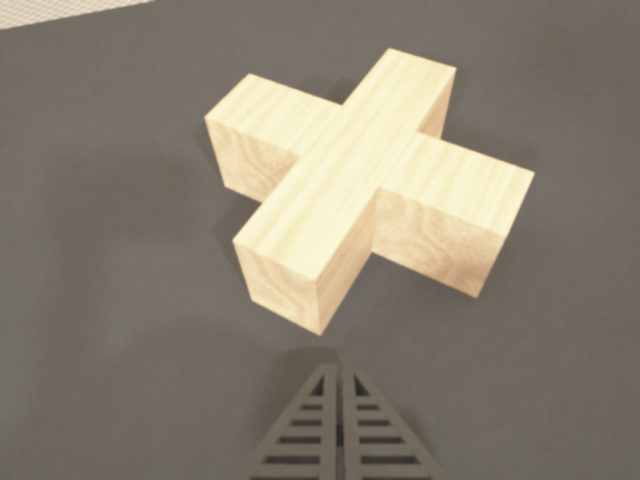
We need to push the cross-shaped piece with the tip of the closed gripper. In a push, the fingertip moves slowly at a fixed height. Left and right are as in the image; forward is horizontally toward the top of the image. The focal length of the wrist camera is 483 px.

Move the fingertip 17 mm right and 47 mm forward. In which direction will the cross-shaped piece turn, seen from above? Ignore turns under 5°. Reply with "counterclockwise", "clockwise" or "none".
counterclockwise
